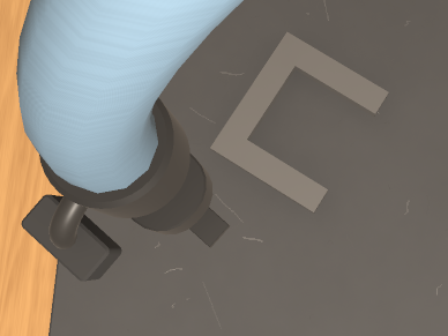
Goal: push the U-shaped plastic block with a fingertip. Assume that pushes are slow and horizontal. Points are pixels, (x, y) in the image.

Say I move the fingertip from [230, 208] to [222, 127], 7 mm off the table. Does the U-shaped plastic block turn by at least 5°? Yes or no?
Yes
